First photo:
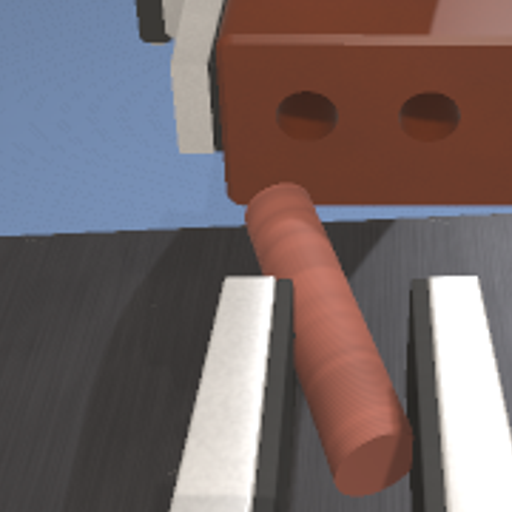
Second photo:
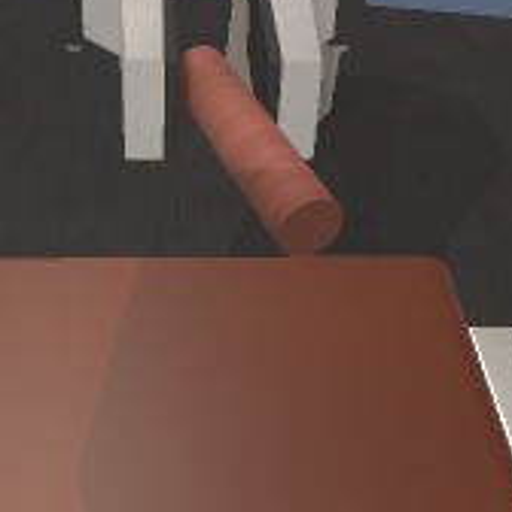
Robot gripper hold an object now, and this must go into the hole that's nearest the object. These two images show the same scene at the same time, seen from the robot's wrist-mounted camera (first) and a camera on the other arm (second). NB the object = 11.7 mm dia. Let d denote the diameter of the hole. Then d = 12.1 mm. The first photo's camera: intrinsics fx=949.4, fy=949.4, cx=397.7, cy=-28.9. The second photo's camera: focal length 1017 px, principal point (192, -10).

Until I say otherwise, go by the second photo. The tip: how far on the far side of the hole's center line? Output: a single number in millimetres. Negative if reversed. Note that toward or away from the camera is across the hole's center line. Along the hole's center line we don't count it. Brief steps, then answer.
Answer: The second photo: tip at (310, 228), hole at (309, 348)
The first photo: tip at (278, 210), hole at (306, 116)
Let g be the gap along the axis, d the offset away from the second photo's camera, and s the offset to the right in the second photo
s ≈ 3.4 mm
In the second photo it looks 17.9 mm out along the axis: 0.75 g - 0.66 d + 0.01 s = 17.9
In the first photo it looks 16.1 mm out along the axis: 0.61 g + 0.78 d - 0.1 s = 16.1
Solving: g = 25.1 mm, d = 1.4 mm
Answer: +1.4
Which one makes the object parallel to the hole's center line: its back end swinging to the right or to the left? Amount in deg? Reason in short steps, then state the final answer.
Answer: Tip at (310, 228)
30 mm back along its center line: (236, 124)
If it were straight, that would be at (289, 118)
The difference has a component of 52.8 px to the left
At about 5.41 px/mm, that's 52.8 / 5.41 = 9.8 mm
Its back end leans asin(9.8 / 30) = 19° that way, so its tip points to the right
Answer: Right, 19°
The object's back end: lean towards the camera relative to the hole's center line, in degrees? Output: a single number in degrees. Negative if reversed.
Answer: +4
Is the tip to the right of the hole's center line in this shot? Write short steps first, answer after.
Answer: Tip at (310, 228), hole at (309, 348)
Gap along the axis ≈ 25.1 mm
Pushed straight in, it lands at (335, 351)
Its miss has a component of 24.8 px to the right
Scale that way ≈ 7.26 px/mm
Offset = 24.8 / 7.26 = 3.4 mm
Answer: Yes
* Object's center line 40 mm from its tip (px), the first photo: (354, 405)
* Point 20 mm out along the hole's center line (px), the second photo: (292, 247)
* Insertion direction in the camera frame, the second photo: [0.03, 0.48, -0.88]
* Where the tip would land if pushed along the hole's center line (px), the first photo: (288, 119)
